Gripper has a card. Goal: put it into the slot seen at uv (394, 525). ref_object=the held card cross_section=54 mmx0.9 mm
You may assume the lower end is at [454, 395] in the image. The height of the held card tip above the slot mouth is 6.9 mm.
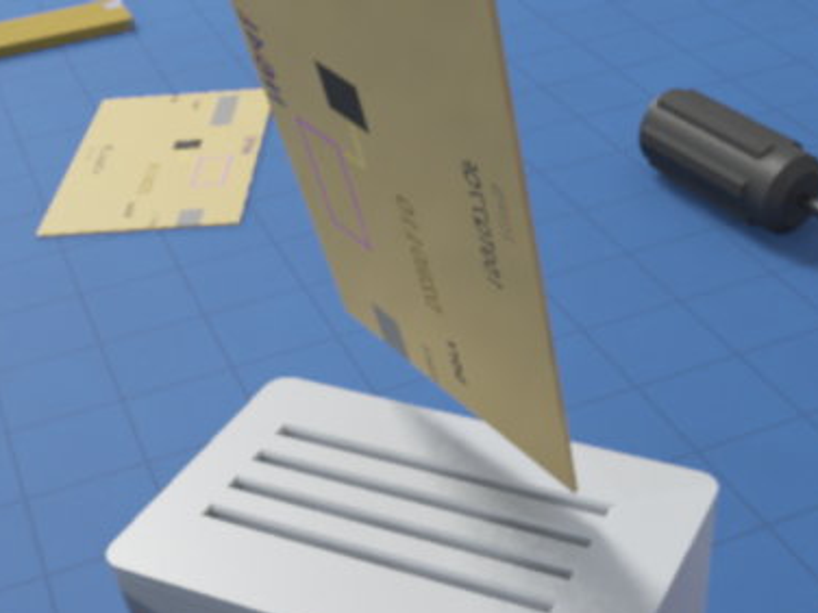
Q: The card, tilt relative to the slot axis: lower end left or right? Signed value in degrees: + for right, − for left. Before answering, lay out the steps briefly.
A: Lower end at [454, 395]
50 mm back along its center line: [371, 108]
If it were straight, that would be at [420, 47]
The difference has a component of 56.9 px left
At about 8.51 px/mm, that's 56.9 / 8.51 = 6.7 mm
Its rear end leans asin(6.7 / 50) = 8° that way, so its lower end points right
Answer: 8

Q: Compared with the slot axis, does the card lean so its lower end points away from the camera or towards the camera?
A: away

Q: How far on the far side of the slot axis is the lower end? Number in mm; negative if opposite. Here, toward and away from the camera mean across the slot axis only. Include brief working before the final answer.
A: Lower end at [454, 395], slot at [394, 525]
Gap along the axis ≈ 6.9 mm
Pushed straight in, it lands at [458, 432]
Its miss has a component of 84.5 px away from the camera
Scale that way ≈ 4.2 px/mm
Offset = 84.5 / 4.2 = 20.1 mm
Answer: 20.1

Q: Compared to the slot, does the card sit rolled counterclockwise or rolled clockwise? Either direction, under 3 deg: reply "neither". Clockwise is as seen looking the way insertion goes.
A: clockwise

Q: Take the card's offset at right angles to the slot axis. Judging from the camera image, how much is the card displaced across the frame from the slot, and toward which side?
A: 11.2 mm toward the right

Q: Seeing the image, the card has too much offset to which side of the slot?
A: The right

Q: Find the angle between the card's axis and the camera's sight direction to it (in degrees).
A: 42 deg

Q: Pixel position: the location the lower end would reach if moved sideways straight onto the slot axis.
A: [388, 487]
